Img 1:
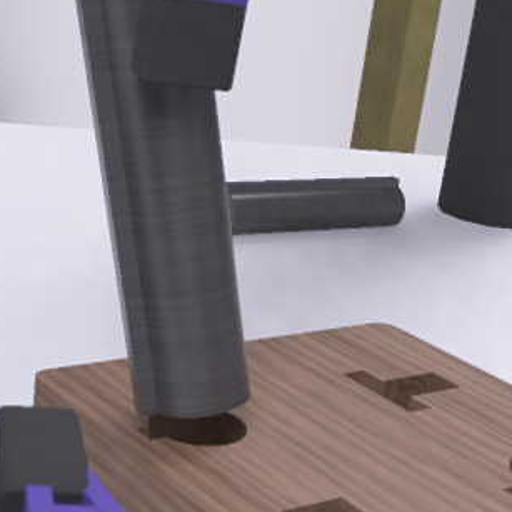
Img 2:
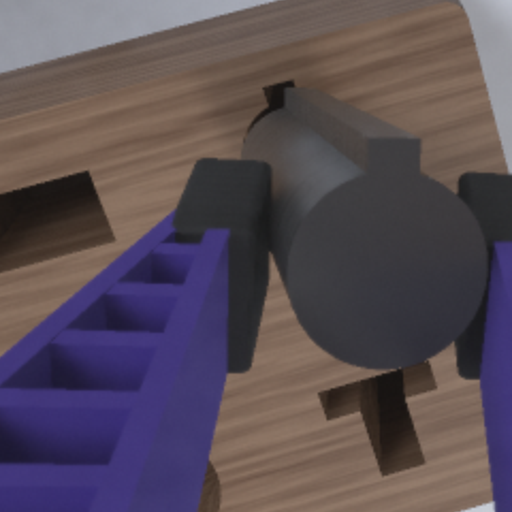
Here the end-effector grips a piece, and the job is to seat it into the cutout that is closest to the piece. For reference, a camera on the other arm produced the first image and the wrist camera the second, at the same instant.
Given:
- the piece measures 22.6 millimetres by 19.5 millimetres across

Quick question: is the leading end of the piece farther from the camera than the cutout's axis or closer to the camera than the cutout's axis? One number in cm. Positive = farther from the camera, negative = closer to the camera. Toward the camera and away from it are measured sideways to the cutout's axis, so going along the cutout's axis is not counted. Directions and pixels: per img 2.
0.01
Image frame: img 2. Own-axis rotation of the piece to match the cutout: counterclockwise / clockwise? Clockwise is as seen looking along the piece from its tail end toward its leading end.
Counterclockwise
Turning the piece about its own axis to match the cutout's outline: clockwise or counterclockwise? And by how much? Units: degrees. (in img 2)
Counterclockwise, 19°
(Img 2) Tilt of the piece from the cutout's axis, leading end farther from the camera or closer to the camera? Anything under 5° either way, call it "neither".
Farther
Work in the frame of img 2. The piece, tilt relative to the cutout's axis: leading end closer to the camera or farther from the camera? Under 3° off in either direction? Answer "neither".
Farther
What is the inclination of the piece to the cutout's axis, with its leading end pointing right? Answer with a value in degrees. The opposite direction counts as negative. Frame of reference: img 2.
-6
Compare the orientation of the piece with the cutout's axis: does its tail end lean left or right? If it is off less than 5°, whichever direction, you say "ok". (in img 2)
Right
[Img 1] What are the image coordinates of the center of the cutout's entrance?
(197, 424)
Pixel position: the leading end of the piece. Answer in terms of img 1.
(201, 399)
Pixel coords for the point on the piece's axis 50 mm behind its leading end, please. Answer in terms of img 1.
(168, 146)
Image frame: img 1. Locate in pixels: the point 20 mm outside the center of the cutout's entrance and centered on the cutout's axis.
(209, 330)
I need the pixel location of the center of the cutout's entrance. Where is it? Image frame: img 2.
(300, 152)
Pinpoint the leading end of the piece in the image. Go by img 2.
(298, 161)
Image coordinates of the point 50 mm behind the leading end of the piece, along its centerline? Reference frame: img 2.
(334, 205)
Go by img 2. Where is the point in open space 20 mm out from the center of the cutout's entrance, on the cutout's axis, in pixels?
(295, 190)
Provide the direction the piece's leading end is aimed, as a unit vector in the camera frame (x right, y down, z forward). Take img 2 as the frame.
[-0.29, -0.10, 0.95]
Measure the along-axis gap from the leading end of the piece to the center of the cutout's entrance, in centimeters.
0.54 cm
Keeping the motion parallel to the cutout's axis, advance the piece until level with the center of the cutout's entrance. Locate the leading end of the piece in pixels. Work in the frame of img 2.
(299, 152)
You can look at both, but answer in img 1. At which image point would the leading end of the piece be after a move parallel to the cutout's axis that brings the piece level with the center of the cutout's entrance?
(198, 424)
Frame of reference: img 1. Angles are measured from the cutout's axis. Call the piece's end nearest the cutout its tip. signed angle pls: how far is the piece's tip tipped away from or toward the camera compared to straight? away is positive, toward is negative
-3°
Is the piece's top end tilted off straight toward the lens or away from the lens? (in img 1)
Away from the lens, 3 degrees.
